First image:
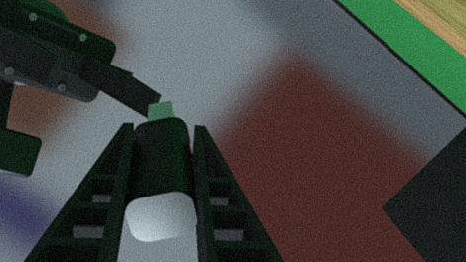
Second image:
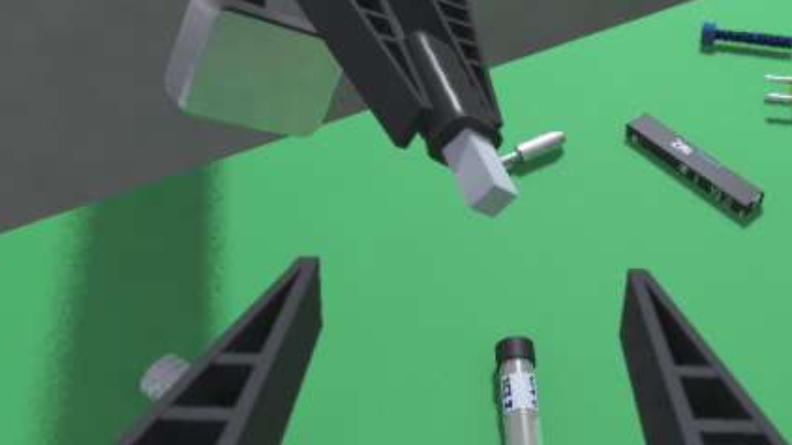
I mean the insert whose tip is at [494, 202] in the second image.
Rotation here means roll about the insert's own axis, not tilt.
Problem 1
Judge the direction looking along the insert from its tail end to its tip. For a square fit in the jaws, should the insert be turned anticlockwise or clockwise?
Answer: Clockwise
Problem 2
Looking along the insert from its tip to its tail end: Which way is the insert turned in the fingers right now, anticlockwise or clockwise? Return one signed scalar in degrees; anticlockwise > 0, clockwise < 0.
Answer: -14
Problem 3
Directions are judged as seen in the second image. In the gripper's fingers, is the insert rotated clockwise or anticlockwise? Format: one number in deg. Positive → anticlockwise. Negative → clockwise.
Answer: -14
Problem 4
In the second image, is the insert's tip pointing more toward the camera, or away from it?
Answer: Toward
